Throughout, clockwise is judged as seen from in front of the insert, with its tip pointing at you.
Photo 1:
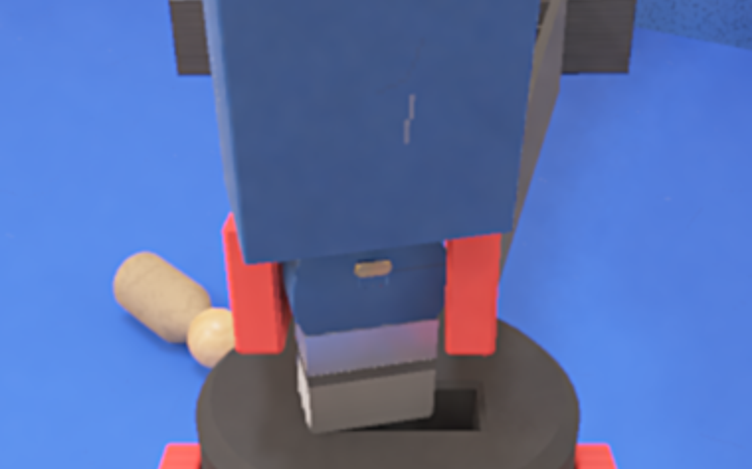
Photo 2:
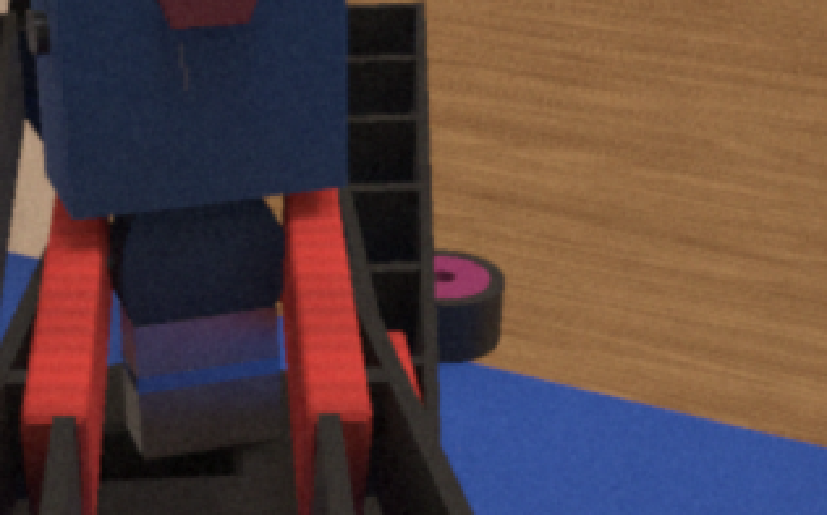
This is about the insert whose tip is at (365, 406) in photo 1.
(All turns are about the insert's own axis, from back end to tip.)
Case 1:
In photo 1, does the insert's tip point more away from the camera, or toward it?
away
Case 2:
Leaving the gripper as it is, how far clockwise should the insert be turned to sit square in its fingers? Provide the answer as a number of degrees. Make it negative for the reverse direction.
-15
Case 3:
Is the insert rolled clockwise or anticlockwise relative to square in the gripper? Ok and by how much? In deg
clockwise, 15°
